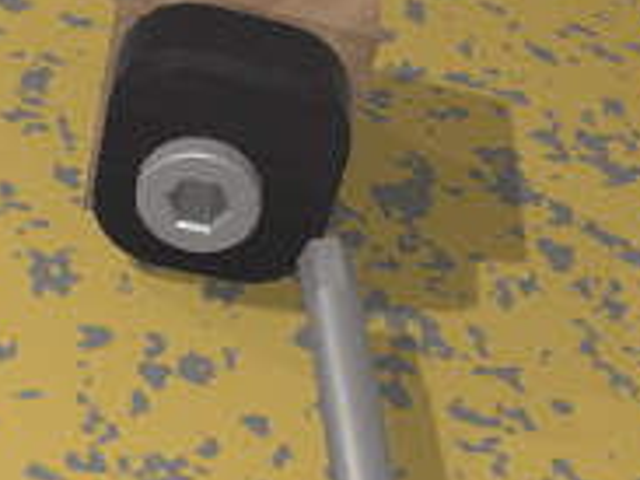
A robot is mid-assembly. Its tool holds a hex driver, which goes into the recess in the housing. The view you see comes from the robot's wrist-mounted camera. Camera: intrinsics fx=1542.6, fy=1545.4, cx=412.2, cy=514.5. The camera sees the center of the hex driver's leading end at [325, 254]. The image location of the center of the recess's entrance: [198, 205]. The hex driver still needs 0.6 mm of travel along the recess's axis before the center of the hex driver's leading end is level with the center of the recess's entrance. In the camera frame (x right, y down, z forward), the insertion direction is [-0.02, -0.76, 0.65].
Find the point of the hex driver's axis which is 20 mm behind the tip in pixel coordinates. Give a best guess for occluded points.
[343, 363]
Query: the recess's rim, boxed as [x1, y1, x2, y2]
[168, 182, 227, 229]
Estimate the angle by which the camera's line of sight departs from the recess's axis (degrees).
38
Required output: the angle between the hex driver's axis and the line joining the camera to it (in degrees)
42
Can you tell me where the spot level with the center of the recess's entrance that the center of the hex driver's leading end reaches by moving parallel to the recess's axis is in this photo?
[325, 252]
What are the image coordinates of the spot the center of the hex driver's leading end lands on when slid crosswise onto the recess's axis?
[198, 208]
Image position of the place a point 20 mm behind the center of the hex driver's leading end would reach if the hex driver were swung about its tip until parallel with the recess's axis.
[322, 359]
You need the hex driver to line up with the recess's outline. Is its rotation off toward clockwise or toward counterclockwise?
It's off toward counterclockwise.
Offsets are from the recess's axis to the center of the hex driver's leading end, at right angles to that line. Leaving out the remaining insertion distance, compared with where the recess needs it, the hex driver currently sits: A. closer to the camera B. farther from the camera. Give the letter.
B
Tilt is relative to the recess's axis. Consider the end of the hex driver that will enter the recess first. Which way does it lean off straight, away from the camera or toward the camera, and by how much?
Toward the camera, 2°
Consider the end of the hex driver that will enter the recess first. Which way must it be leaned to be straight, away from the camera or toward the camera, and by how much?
Away from the camera, 2°
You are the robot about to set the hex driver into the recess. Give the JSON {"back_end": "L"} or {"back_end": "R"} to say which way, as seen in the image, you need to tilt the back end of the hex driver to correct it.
{"back_end": "L"}
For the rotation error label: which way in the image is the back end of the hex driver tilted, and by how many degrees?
Right, 8°
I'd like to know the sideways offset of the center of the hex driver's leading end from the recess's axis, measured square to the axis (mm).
17.9
